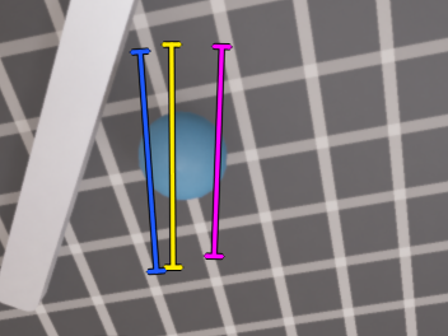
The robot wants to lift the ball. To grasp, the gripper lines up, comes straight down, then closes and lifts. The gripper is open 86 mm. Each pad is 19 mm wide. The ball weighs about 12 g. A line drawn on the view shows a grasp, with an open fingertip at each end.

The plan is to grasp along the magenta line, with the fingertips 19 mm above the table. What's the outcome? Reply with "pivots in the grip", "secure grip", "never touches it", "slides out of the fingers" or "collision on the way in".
secure grip
